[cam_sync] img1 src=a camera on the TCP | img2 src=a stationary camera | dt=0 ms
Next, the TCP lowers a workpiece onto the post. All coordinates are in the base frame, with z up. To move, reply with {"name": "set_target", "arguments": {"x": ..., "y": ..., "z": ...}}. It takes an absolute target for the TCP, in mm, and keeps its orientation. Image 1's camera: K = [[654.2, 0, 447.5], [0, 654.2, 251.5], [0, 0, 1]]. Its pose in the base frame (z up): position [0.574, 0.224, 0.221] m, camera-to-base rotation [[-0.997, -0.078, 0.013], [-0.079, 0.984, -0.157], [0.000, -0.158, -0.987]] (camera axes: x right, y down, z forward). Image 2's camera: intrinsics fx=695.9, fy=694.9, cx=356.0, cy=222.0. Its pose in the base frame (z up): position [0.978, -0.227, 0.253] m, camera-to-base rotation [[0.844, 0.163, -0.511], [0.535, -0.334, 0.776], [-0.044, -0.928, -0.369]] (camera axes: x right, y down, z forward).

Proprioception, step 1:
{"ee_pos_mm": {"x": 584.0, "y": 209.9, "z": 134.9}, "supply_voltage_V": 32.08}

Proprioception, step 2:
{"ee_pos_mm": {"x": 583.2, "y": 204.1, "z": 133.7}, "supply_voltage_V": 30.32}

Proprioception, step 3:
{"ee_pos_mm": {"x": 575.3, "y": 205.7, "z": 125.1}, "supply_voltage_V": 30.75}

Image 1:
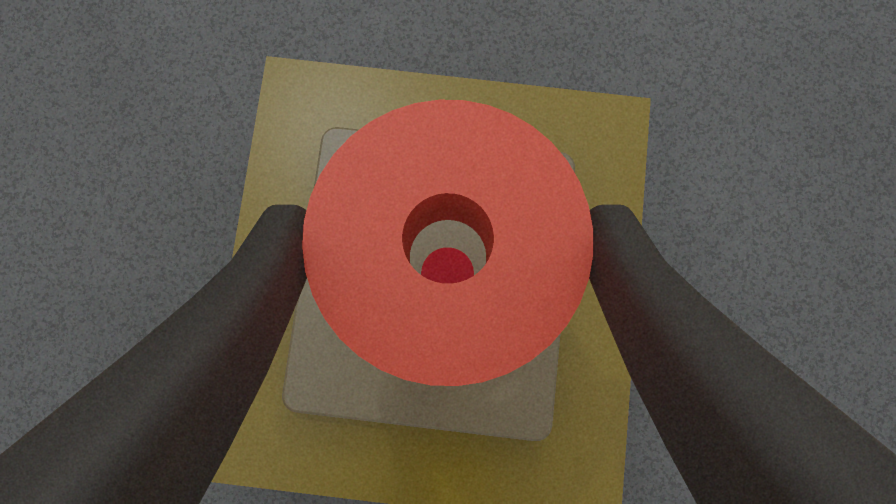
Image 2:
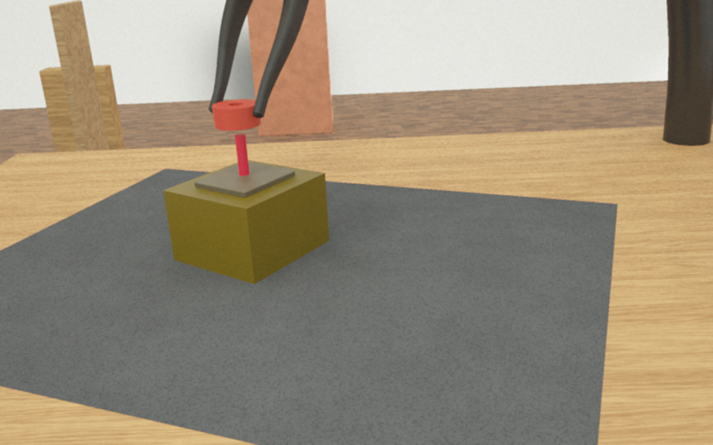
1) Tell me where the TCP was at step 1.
{"x": 584.0, "y": 209.9, "z": 134.9}

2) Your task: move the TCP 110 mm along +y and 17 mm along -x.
{"name": "set_target", "arguments": {"x": 558.3, "y": 315.7, "z": 125.1}}

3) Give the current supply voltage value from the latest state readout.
30.75 V
